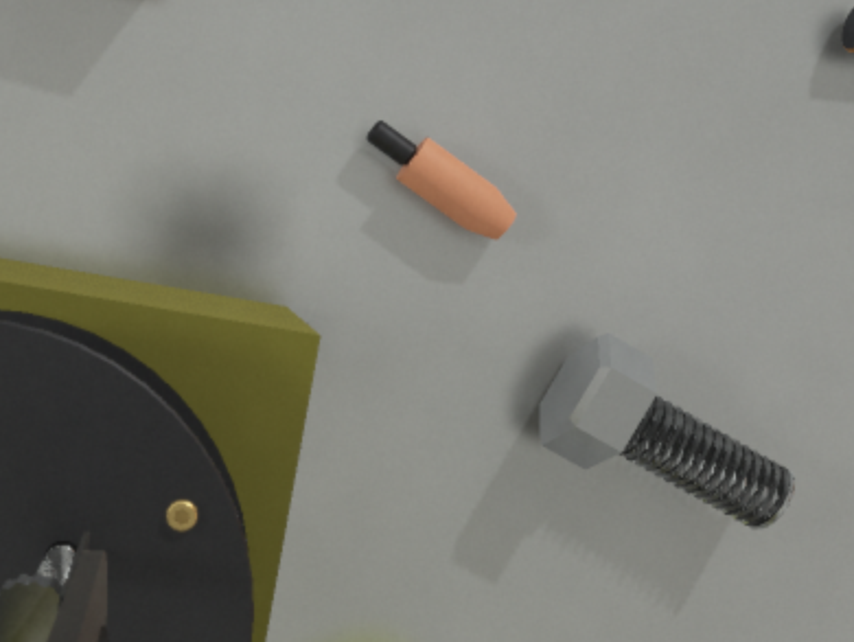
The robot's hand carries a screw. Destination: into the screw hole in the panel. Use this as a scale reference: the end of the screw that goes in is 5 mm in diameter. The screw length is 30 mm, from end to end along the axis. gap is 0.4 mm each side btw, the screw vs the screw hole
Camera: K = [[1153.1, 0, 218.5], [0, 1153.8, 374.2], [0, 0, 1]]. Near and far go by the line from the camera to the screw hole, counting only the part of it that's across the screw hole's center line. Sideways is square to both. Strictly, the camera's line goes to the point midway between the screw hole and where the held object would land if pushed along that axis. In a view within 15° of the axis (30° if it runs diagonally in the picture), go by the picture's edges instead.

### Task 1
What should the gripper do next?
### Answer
It's lined up and straight, so push it straight in.
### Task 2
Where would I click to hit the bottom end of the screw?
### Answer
[61, 561]
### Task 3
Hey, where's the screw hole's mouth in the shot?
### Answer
[63, 559]
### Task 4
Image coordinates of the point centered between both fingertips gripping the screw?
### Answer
[34, 612]
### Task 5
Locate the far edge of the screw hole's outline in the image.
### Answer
[55, 577]
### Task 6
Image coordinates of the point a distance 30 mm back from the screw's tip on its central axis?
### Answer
[29, 629]
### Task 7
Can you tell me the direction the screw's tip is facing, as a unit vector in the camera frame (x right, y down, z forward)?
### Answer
[-0.01, -0.11, 0.99]
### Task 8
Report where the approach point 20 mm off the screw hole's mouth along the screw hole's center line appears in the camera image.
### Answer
[44, 602]
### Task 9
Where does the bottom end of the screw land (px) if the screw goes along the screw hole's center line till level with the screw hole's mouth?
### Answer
[62, 558]
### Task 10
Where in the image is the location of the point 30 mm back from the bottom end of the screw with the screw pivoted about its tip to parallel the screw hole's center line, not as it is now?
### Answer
[30, 630]
